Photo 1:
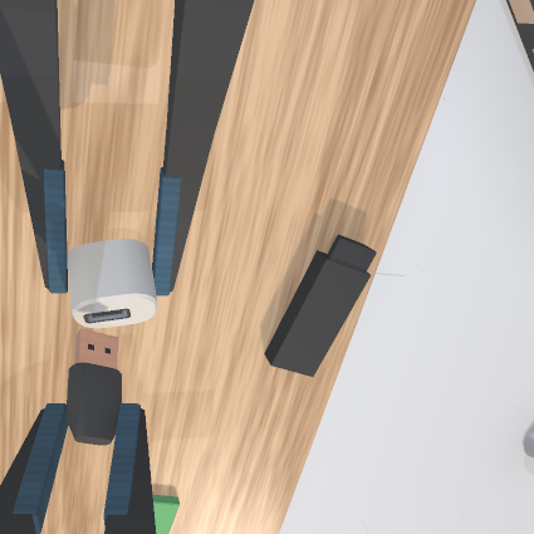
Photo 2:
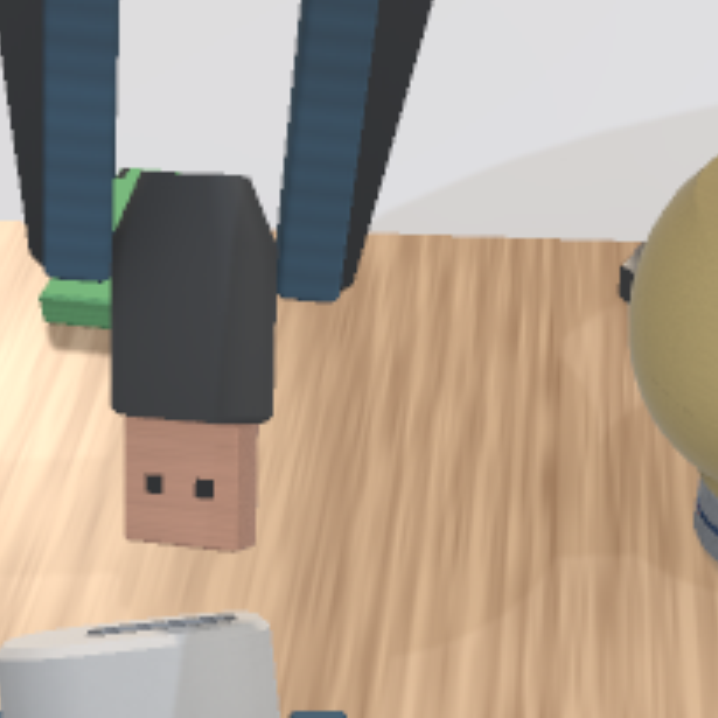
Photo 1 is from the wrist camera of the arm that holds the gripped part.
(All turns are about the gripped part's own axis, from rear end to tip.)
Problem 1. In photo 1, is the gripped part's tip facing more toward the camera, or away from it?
Away
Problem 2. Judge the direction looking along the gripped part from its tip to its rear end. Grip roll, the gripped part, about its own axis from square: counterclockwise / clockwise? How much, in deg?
Counterclockwise, 30°
